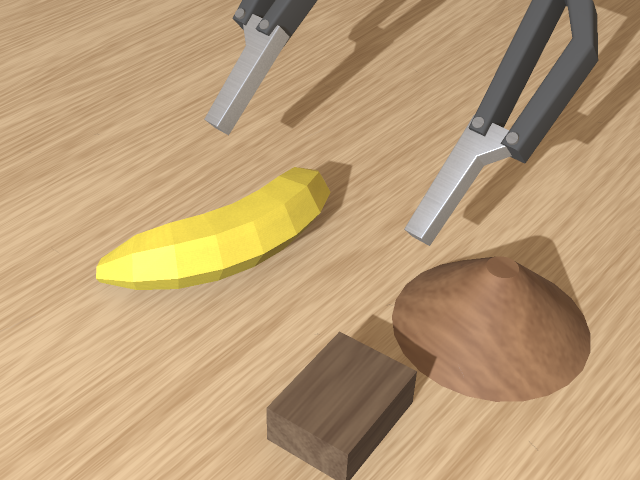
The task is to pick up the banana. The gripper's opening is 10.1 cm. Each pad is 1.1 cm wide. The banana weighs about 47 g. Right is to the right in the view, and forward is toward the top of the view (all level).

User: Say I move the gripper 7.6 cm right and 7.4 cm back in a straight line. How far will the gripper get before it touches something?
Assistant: All the way
